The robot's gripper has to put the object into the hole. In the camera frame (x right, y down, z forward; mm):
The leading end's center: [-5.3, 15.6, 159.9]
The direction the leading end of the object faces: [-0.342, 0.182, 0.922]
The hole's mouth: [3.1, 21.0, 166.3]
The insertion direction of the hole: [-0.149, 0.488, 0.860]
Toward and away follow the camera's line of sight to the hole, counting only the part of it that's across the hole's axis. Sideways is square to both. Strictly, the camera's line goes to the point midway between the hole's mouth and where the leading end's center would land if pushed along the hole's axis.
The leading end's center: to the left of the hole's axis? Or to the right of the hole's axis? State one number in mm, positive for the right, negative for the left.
-9.4
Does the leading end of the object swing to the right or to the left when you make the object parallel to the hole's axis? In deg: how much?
17° right
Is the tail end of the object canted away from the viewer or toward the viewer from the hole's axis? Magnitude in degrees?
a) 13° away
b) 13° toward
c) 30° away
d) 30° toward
b
